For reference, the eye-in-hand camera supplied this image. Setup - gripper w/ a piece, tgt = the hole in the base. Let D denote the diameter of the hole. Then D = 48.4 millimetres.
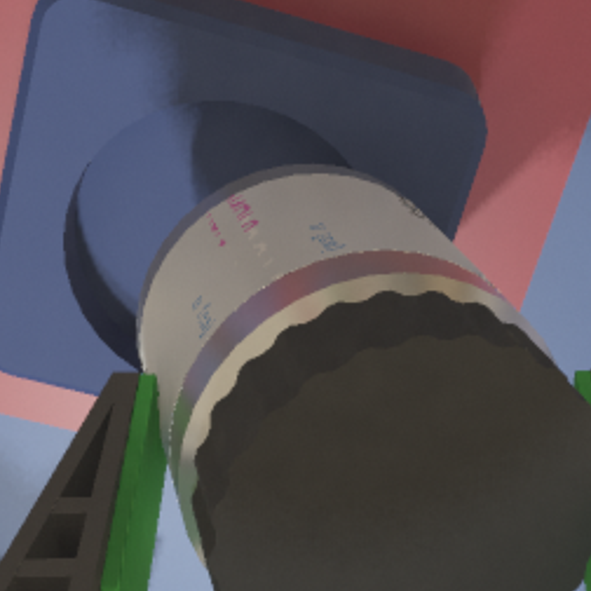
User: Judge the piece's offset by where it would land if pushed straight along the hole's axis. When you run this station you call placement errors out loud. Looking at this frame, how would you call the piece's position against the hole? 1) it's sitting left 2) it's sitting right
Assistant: 2
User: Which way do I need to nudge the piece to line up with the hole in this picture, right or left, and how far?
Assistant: Left, 12.4 mm
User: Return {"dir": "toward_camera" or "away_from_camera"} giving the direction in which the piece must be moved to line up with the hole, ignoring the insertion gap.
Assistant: {"dir": "toward_camera"}
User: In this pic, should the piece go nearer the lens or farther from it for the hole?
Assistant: Nearer
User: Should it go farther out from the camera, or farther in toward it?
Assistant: Farther in toward the camera, 1.6 mm.
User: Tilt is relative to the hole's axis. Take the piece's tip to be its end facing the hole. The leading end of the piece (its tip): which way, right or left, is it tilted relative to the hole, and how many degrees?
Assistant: Left, 15°
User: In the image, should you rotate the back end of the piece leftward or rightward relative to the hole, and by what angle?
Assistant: Leftward, 15°
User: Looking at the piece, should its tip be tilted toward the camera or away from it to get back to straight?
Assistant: toward
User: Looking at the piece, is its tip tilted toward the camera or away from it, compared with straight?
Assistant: away
